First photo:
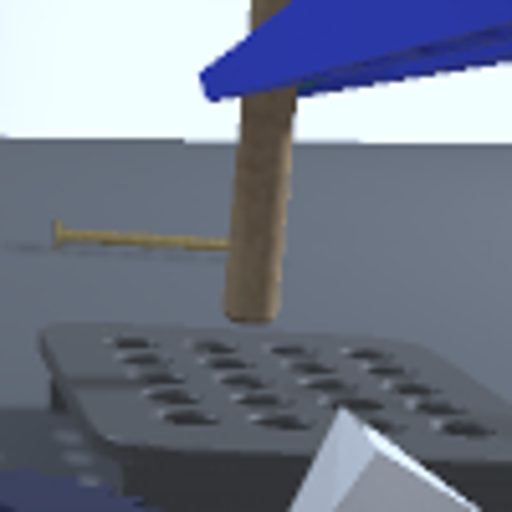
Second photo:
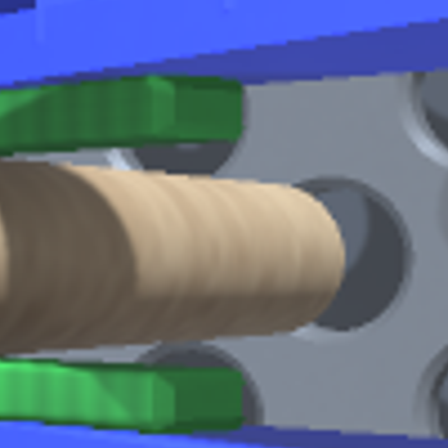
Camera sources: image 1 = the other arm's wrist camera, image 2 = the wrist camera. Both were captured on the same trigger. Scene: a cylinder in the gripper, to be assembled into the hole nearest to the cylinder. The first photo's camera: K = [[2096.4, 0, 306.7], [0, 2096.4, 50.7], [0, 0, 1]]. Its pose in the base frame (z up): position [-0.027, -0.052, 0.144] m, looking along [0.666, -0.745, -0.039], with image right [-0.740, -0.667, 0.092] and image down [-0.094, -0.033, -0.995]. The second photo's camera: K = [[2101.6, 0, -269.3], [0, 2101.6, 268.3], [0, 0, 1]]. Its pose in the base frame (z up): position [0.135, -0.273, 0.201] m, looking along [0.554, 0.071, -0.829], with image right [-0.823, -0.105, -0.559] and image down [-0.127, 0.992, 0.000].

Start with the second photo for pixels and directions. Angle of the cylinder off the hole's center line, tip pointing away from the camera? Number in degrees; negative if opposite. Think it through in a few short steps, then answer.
Tip at [276, 259]
30 mm back along its center line: [21, 256]
If it were straight, that would be at [21, 256]
The difference has a component of 0.0 px nearer to the camera
At about 22.43 px/mm, that's 0.0 / 22.43 = 0.0 mm
Its rear end leans asin(0.0 / 30) = 0° that way
=> 0

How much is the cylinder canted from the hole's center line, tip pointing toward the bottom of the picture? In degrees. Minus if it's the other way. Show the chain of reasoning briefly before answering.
Tip at [276, 259]
30 mm back along its center line: [21, 256]
If it were straight, that would be at [21, 256]
The difference has a component of 0.0 px toward the bottom of the picture
At about 24.75 px/mm, that's 0.0 / 24.75 = 0.0 mm
Its rear end leans asin(0.0 / 30) = 0° that way
=> 0

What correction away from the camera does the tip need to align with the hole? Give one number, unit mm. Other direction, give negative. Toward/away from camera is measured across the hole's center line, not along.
0.0
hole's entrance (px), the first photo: [243, 380]
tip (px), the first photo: [248, 322]
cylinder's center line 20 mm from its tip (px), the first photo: [261, 181]
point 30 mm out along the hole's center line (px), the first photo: [262, 170]
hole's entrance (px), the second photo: [329, 260]
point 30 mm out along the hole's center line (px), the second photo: [107, 257]
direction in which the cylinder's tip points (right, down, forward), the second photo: [0.56, 0.00, 0.83]
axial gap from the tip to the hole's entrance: 8.4 mm
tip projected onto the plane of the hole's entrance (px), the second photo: [328, 260]
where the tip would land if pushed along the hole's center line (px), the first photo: [243, 380]
